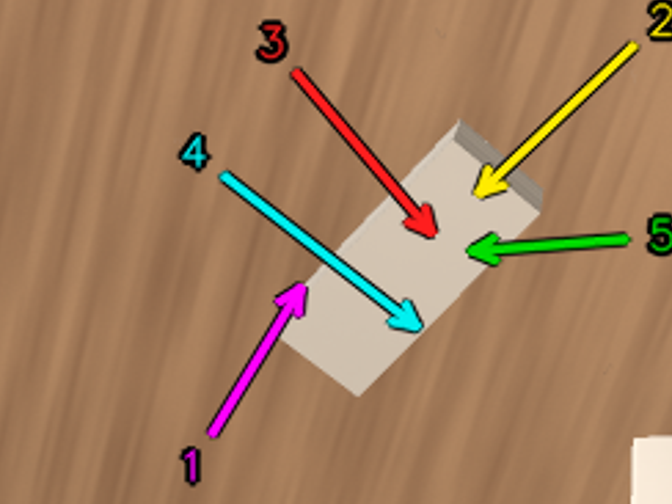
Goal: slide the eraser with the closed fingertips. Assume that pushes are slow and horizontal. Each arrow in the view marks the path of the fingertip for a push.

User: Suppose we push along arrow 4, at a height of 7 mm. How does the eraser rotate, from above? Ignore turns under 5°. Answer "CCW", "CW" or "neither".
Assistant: CCW
